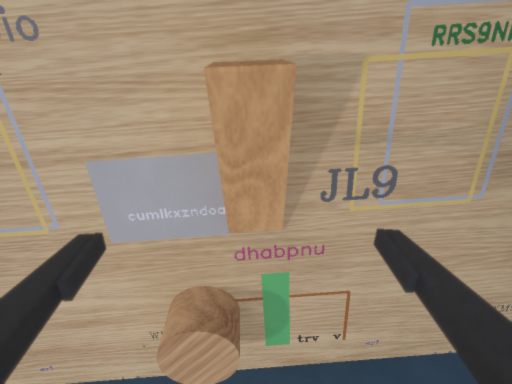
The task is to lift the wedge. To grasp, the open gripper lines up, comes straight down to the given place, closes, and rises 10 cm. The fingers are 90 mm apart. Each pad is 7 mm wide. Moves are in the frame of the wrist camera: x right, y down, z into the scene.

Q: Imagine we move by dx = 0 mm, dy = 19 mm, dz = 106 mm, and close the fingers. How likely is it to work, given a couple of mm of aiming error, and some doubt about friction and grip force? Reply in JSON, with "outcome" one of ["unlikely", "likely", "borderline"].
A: {"outcome": "unlikely"}
